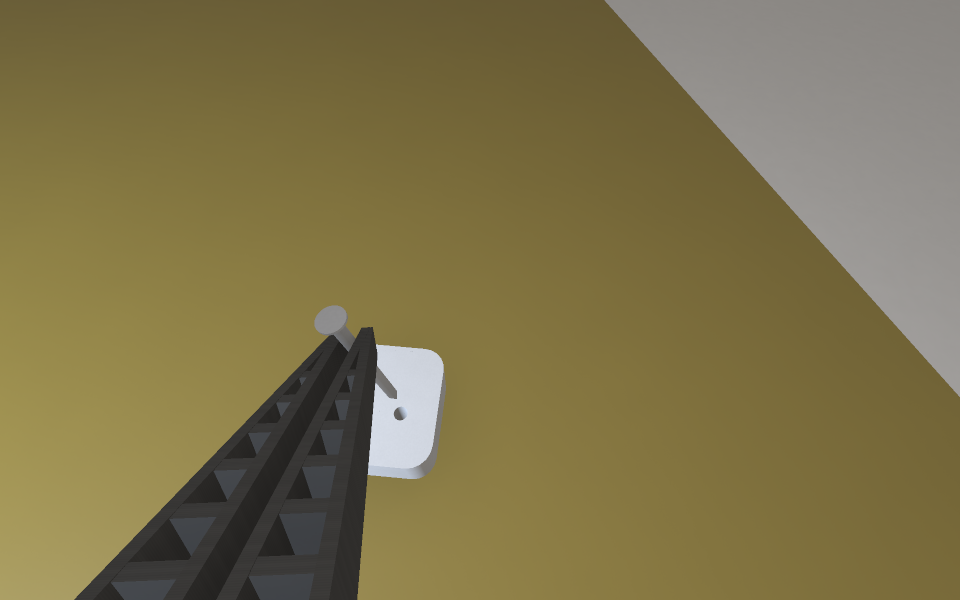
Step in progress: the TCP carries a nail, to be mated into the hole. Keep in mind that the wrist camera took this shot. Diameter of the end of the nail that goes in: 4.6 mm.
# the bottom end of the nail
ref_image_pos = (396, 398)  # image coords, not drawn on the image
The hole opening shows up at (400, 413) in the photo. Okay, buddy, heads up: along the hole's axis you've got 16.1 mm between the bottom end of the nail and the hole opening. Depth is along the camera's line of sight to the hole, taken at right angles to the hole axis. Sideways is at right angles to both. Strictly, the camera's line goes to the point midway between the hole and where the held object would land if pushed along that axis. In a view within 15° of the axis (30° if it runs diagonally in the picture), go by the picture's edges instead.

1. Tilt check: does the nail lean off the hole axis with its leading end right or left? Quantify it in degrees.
right, 7°

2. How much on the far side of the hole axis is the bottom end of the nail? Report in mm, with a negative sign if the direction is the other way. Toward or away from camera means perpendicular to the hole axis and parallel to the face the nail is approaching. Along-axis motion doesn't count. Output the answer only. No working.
1.8
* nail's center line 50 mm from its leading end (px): (357, 352)
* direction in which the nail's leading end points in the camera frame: [0.10, 0.54, 0.84]
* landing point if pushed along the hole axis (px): (401, 409)
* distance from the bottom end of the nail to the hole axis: 2.0 mm
